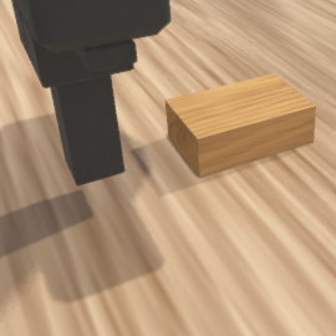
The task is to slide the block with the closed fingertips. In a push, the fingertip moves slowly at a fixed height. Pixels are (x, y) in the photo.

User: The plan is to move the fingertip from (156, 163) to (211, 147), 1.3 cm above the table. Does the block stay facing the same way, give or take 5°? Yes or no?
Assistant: No
